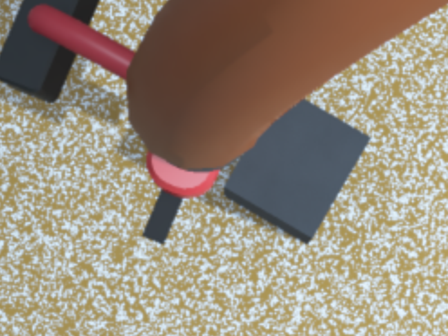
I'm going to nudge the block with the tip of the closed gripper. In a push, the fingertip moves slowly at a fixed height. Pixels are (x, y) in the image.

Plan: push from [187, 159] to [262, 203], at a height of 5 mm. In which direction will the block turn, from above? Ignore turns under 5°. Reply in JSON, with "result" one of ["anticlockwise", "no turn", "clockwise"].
{"result": "anticlockwise"}
